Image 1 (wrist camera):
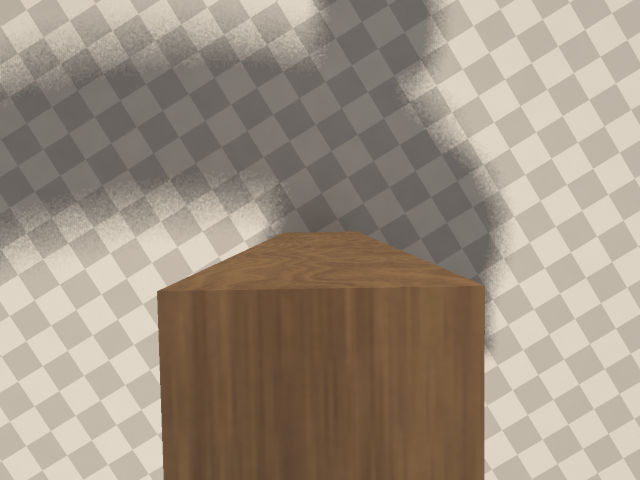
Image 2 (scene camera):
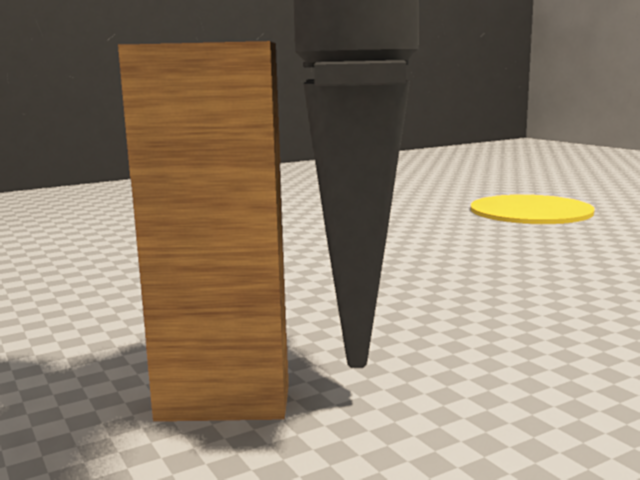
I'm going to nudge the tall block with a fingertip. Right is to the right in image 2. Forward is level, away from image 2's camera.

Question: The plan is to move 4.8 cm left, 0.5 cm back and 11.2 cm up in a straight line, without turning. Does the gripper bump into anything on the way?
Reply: Yes.
